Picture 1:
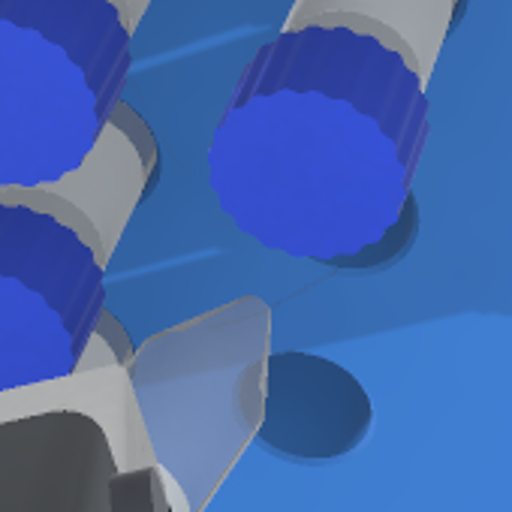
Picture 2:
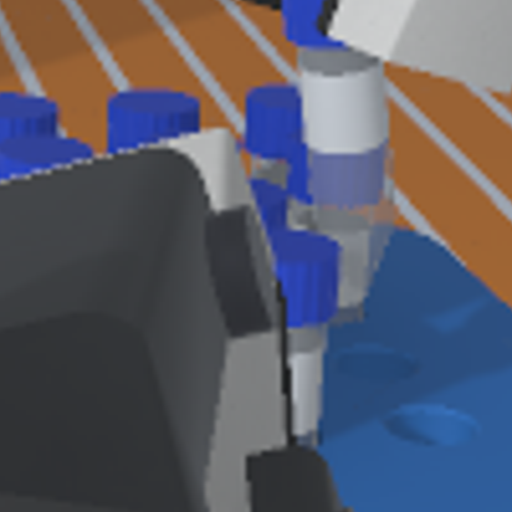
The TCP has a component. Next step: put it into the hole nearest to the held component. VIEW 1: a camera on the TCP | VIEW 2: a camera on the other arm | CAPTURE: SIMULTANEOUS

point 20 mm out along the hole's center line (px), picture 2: (390, 179)
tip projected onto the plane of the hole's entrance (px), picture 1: (292, 218)
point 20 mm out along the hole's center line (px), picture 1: (261, 419)
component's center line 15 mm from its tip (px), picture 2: (348, 151)
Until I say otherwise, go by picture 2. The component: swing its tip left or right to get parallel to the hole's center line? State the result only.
left
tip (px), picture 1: (255, 309)
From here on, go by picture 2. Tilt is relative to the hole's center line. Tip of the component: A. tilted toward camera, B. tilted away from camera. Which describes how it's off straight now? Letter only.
B
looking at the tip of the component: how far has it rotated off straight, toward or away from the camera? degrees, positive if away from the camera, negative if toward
+9°
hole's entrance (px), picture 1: (340, 212)
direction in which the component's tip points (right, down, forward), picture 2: [0.13, 0.87, 0.48]
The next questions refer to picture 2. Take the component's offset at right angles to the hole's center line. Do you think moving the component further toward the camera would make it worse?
Yes
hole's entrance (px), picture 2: (375, 363)
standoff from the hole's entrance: 9.4 mm
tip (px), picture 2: (360, 283)
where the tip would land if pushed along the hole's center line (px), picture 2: (353, 369)
